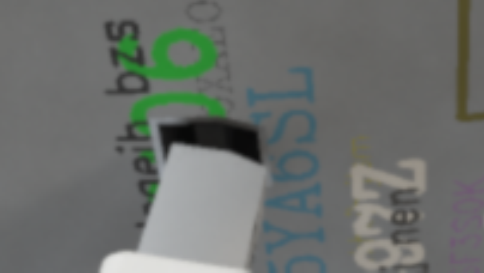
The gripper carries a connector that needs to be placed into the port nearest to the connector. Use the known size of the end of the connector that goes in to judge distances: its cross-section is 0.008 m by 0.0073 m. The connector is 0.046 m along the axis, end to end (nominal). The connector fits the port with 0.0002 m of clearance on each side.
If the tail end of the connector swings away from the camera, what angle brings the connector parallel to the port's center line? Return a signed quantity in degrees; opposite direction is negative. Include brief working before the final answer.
If it were straight, the connector would be seen about 46° from end-on
It's seen about 48° from end-on
Its tail end leans 48 - 46 = 2° away from the camera, so its leading end points towards the camera
So: -2

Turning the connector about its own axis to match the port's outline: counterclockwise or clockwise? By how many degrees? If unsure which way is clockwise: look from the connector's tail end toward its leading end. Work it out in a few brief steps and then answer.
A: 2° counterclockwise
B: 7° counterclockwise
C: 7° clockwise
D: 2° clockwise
Across its leading end, its midline runs from [173, 176] to [265, 189]
Matched to the port, that would run from [173, 180] to [265, 185]
So it's rolled about 7° clockwise
So: B

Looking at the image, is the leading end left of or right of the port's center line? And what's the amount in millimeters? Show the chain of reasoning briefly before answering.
Leading end at [219, 183], port at [212, 159]
Gap along the axis ≈ 2.4 mm
Pushed straight in, it lands at [220, 161]
Its miss has a component of 8.1 px right
Scale that way ≈ 12.56 px/mm
Offset = 8.1 / 12.56 = 0.6 mm
So: Right, 0.6 mm

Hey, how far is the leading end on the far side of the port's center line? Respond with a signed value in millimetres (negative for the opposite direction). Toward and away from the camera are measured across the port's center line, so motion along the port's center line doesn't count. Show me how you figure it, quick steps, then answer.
Leading end at [219, 183], port at [212, 159]
Gap along the axis ≈ 2.4 mm
Pushed straight in, it lands at [220, 161]
Its miss has a component of 1.9 px away from the camera
Scale that way ≈ 8.6 px/mm
Offset = 1.9 / 8.6 = 0.2 mm
So: 0.2

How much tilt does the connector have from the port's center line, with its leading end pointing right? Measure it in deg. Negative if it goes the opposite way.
8
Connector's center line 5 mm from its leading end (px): [206, 229]
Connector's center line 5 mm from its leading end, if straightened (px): [216, 229]
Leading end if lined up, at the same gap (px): [211, 180]
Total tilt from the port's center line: 8°
